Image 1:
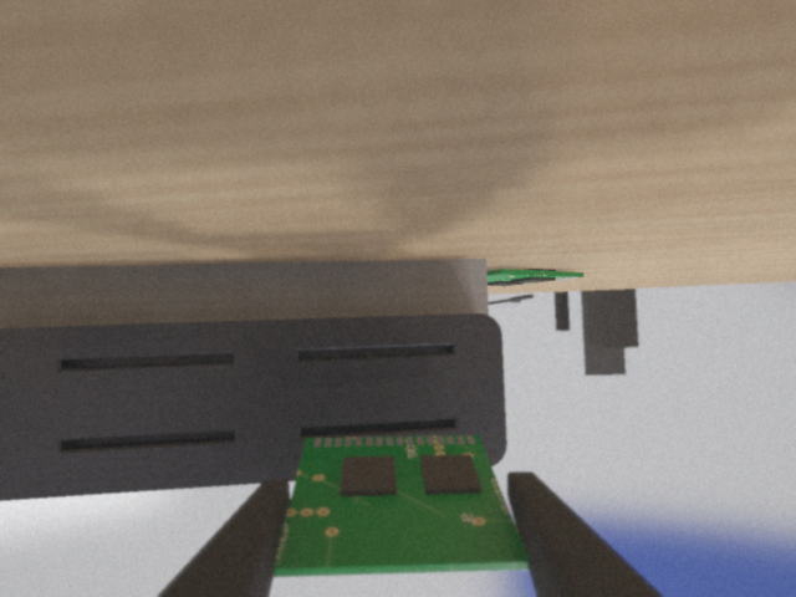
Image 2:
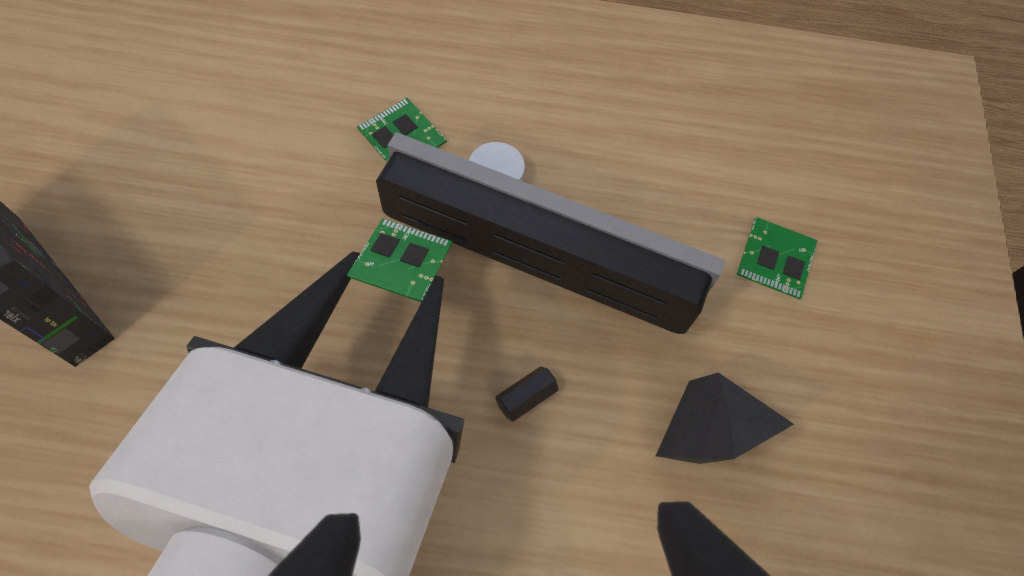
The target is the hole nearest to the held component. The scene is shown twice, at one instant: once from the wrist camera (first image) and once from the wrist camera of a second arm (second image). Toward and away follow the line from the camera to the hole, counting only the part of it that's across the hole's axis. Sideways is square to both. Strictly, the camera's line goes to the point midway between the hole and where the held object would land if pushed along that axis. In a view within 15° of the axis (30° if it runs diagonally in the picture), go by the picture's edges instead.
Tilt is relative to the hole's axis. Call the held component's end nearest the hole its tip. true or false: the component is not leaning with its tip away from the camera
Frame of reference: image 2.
false
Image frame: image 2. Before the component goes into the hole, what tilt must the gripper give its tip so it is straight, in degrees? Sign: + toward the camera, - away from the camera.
+16°
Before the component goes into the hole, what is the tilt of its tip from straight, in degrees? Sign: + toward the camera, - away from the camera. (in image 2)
-16°
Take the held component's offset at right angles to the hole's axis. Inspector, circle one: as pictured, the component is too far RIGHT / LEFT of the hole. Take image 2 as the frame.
Left
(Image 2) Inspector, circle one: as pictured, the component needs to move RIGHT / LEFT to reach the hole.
Right
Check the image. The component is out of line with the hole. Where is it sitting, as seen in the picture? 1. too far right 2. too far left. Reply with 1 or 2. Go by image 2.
2
